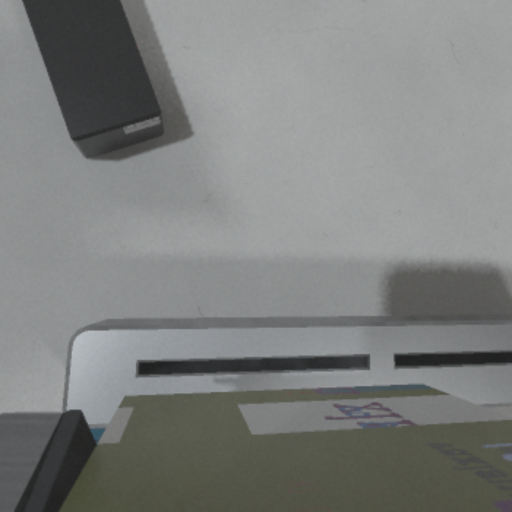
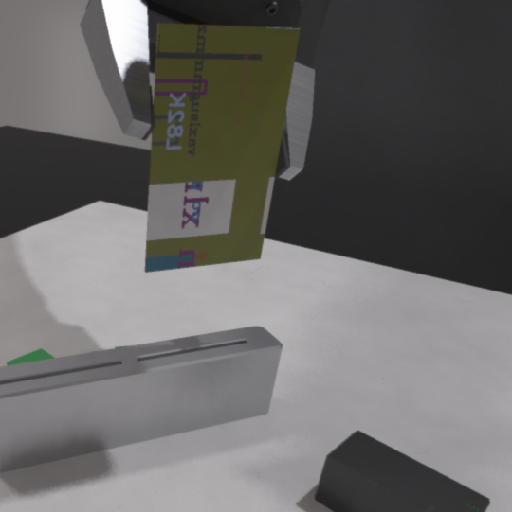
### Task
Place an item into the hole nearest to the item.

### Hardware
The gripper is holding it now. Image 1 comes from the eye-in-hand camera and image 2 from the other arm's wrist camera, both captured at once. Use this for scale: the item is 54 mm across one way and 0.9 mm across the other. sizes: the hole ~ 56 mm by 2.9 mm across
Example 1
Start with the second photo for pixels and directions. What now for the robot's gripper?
It's lined up and straight, so push it straight in.
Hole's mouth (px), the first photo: x=258, y=365
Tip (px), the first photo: x=282, y=391
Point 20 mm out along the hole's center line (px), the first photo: x=269, y=375
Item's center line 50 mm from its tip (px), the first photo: x=356, y=465
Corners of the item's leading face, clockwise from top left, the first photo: x=133, y=395, x=415, y=383, x=415, y=388, x=133, y=400
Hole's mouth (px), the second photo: x=194, y=349
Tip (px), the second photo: x=204, y=265
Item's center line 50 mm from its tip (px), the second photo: x=219, y=139
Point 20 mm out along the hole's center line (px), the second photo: x=198, y=310
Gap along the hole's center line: 41.0 mm
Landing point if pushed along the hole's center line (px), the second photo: x=195, y=348
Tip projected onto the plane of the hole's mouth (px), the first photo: x=256, y=366
